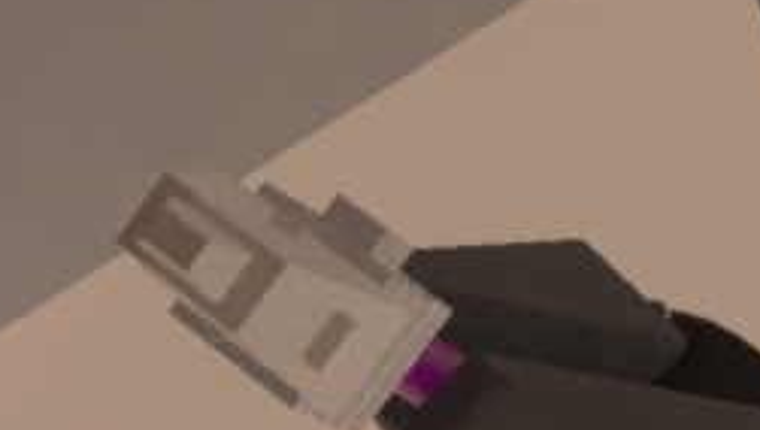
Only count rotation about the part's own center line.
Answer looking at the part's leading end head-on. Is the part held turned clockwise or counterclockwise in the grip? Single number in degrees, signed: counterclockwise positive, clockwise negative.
+8
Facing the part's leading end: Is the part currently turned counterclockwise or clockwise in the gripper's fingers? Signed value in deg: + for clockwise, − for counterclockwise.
-8
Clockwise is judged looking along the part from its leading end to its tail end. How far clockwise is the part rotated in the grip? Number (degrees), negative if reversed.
-8
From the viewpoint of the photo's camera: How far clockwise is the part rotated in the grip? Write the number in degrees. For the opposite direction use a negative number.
-8
